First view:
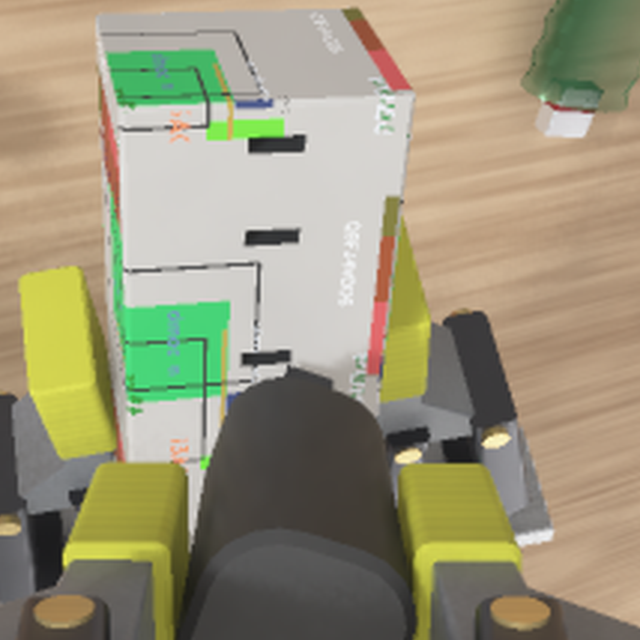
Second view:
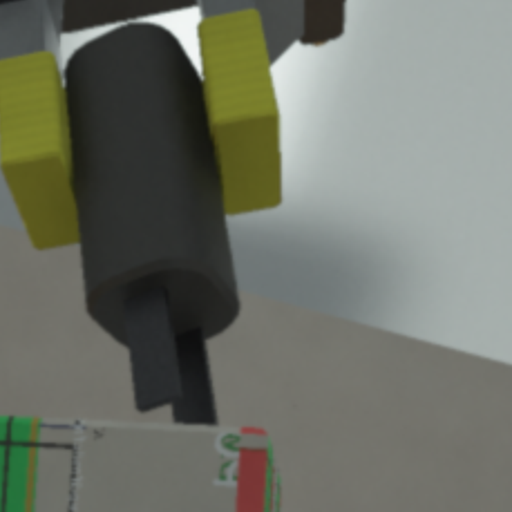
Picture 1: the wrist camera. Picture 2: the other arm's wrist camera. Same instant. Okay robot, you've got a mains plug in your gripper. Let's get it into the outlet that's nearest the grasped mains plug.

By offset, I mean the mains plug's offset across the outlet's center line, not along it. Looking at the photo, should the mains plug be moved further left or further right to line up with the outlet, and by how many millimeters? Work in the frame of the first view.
Further left, 2.8 mm

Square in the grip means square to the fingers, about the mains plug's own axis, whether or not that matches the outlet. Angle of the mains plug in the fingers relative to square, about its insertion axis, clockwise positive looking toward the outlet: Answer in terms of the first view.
+19°

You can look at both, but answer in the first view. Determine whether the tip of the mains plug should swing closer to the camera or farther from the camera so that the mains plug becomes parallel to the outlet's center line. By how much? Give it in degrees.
closer, 22°

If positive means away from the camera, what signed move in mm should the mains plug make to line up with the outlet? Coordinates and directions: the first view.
-1.6 mm

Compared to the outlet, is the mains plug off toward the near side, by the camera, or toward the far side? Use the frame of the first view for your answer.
Toward the far side, 1.6 mm.

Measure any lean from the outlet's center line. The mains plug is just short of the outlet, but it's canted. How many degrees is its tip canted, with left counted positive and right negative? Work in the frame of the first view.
-6°

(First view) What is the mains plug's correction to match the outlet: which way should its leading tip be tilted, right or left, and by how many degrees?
Left, 6 degrees

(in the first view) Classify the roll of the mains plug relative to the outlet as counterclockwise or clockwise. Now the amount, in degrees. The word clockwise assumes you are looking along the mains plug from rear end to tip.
clockwise, 18°

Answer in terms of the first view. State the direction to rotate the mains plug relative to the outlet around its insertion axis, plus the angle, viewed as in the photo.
counterclockwise, 18°
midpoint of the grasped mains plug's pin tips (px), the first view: (293, 418)
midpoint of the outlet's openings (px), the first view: (264, 396)
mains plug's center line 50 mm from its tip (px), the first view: (292, 585)
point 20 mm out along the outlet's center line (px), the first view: (294, 492)
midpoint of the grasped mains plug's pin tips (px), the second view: (179, 423)
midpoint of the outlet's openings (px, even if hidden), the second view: (155, 455)
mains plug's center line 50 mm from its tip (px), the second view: (142, 143)
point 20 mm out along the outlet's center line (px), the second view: (164, 313)
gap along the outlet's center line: 4.6 mm
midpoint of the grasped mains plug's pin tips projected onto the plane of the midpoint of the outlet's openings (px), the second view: (177, 456)
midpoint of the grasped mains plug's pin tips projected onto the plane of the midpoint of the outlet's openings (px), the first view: (286, 398)
